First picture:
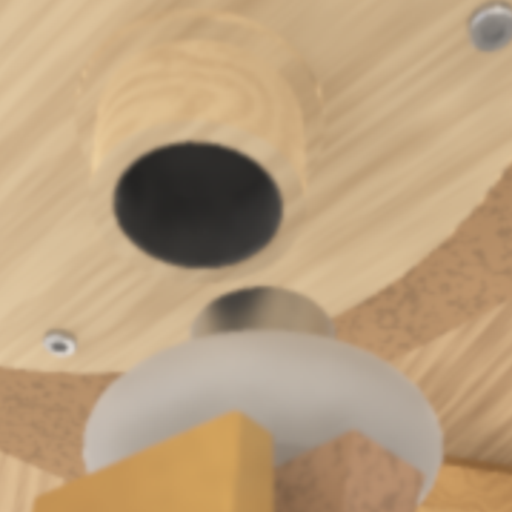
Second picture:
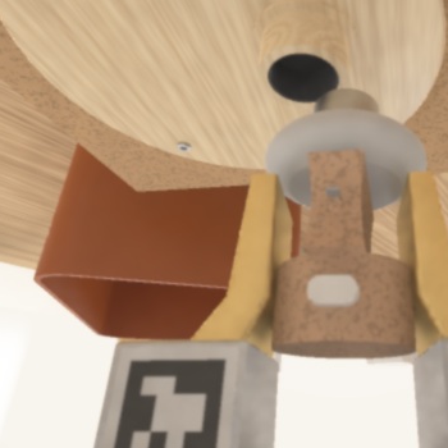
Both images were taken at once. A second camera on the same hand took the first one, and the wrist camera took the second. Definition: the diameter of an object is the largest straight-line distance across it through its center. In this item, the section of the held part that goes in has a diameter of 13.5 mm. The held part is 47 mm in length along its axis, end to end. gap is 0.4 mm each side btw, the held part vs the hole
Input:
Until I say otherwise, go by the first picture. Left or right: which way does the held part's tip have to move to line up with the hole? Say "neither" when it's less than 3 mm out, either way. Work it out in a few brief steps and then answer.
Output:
Leading end at (262, 334), hole at (198, 210)
Gap along the axis ≈ 8.1 mm
Pushed straight in, it lands at (262, 265)
Its miss has a component of 64.2 px right
Scale that way ≈ 10.84 px/mm
Offset = 64.2 / 10.84 = 5.9 mm
So: Left
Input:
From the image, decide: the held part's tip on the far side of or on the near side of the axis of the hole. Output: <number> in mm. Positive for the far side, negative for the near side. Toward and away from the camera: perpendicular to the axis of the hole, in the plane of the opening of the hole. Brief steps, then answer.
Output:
The first picture: leading end at (262, 334), hole at (198, 210)
The second picture: leading end at (346, 109), hole at (303, 79)
Let g be the gap along the axis, d the offset away from the first picture's camera, and s the offset to the right in the first picture
s ≈ 5.9 mm
In the first picture it looks 10.4 mm out along the axis: 0.71 g + 0.71 d - 0.03 s = 10.4
In the second picture it looks 9.0 mm across the axis (right is positive): 0.85 d + 0.52 s = 9.0
Solving: g = 7.9 mm, d = 7.0 mm
So: +7.0
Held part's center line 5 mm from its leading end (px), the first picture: (262, 378)
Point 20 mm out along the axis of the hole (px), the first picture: (192, 397)
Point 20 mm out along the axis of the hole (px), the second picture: (299, 160)
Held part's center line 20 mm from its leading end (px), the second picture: (345, 197)
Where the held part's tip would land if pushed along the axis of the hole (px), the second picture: (346, 78)
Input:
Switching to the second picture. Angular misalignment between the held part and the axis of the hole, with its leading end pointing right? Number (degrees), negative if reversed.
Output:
+1
